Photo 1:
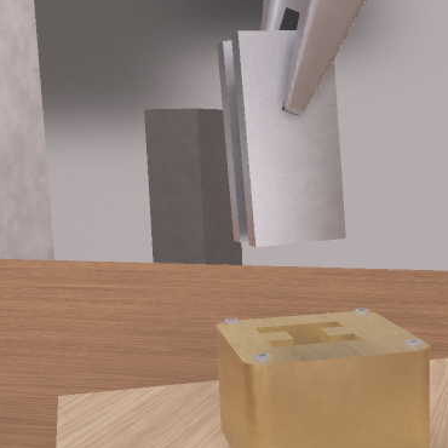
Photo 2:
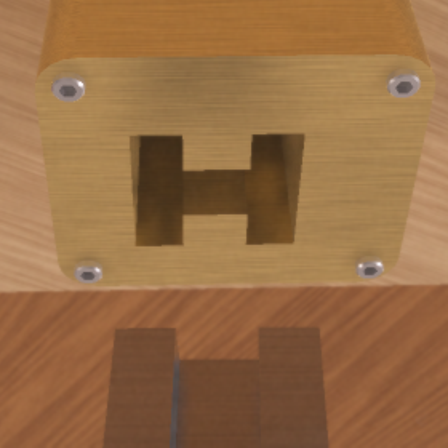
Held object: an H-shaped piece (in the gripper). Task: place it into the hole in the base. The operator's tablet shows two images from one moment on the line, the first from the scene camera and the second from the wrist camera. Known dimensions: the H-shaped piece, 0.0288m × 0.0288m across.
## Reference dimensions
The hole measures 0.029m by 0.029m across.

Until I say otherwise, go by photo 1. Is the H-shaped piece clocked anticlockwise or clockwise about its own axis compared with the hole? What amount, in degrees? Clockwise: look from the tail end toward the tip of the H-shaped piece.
anticlockwise, 3°
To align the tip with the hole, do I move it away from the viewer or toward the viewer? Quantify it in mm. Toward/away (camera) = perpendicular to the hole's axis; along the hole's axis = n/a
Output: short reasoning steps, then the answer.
Photo 1: tip at (288, 239), hole at (307, 333)
Photo 2: tip at (220, 379), hole at (216, 192)
Let g be the gap along the axis, d the offset away from photo 1's camera, and s the offset to the right in photo 1
s ≈ -5.2 mm
In photo 1 it looks 30.1 mm out along the axis: 0.97 g + 0.23 d = 30.1
In photo 2 it looks -0.5 mm across the axis (right is positive): -0.96 d + 0.28 s = -0.5
Solving: g = 31.3 mm, d = -1.0 mm
=> away, 1.0 mm
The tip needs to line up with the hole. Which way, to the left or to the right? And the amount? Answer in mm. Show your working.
Tip at (288, 239), hole at (307, 333)
Gap along the axis ≈ 31.1 mm
Pushed straight in, it lands at (291, 334)
Its miss has a component of 16.0 px to the left
Scale that way ≈ 3.06 px/mm
Offset = 16.0 / 3.06 = 5.2 mm
=> right, 5.2 mm
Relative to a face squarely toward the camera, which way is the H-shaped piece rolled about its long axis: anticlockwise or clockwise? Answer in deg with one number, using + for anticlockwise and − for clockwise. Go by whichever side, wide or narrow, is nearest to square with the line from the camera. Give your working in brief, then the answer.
Across its tip, its midline runs from (244, 243) to (330, 235)
Square to the camera, that would run from (243, 242) to (333, 236)
So it's rolled about 16° anticlockwise
=> 16
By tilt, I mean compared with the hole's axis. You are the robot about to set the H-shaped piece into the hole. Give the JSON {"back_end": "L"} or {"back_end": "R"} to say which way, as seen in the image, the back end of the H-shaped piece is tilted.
{"back_end": "L"}
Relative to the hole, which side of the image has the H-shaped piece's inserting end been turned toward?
Right
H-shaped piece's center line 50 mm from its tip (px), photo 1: (276, 79)
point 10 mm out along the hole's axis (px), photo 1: (306, 303)
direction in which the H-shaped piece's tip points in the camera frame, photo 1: [0.06, 0.98, 0.16]
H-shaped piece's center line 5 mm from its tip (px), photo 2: (220, 412)
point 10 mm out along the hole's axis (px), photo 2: (218, 240)
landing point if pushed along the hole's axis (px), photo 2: (214, 212)
